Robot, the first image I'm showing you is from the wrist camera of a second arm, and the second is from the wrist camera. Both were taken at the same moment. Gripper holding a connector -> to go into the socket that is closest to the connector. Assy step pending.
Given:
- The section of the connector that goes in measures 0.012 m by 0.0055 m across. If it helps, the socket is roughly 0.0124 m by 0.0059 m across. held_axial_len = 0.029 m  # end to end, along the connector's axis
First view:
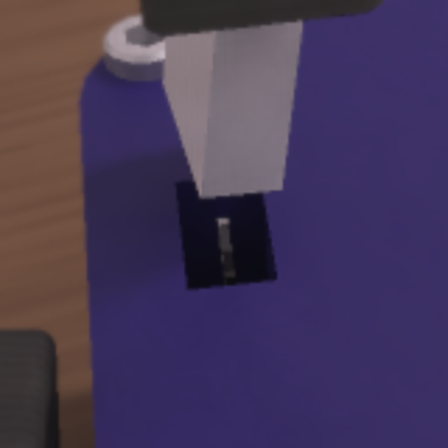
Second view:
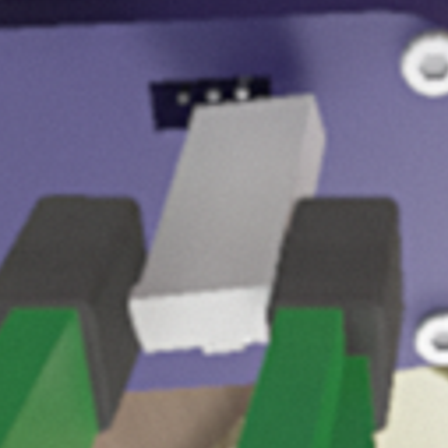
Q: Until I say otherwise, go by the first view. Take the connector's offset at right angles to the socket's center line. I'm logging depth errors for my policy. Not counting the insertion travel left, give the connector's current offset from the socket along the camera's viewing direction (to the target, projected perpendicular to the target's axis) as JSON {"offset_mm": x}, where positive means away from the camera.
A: {"offset_mm": 5.2}
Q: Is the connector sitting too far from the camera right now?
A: Yes
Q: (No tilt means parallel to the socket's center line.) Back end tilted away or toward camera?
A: toward
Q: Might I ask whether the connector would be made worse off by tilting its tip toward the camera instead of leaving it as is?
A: No
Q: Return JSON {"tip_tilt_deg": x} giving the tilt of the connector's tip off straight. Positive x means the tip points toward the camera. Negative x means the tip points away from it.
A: {"tip_tilt_deg": -7.1}
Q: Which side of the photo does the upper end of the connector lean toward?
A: The right.
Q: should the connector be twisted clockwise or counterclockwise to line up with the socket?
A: clockwise
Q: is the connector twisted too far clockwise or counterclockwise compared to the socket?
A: counterclockwise
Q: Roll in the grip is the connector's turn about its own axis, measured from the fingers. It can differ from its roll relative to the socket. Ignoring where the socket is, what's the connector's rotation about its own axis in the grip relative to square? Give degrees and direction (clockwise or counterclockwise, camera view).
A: 8.0° counterclockwise
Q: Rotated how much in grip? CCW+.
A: +8.0°
